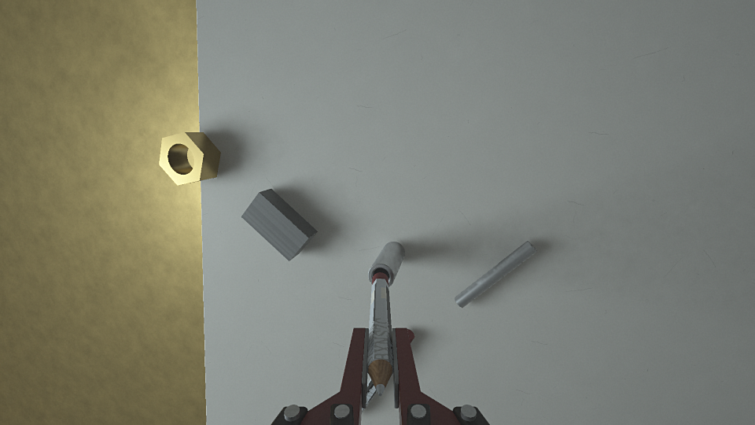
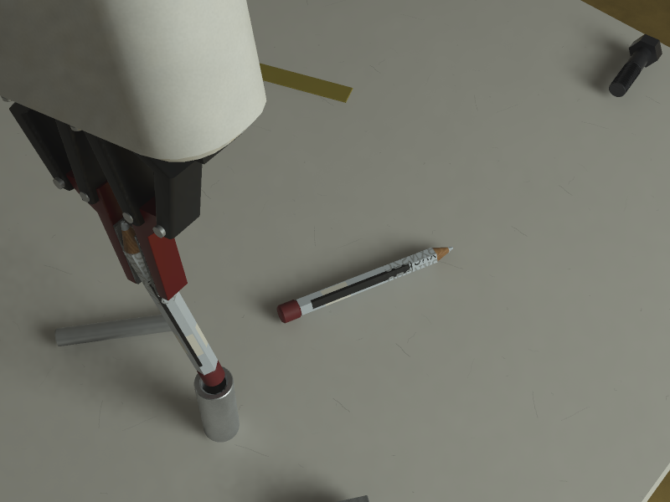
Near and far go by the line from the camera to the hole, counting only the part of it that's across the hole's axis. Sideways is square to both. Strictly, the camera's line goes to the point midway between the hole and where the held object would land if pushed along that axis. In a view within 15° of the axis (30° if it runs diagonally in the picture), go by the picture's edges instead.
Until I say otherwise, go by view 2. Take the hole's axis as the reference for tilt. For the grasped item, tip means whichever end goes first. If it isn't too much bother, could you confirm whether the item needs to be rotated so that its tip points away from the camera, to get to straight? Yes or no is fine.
Yes
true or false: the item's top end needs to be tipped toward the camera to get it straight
true
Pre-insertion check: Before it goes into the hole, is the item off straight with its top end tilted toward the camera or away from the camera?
Its top end is tilted 7° away from the camera.
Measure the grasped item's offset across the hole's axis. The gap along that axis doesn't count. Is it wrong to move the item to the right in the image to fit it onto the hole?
Yes
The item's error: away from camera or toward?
Away from the camera.
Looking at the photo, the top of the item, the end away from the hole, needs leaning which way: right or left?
right
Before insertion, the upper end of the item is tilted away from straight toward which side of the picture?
Left
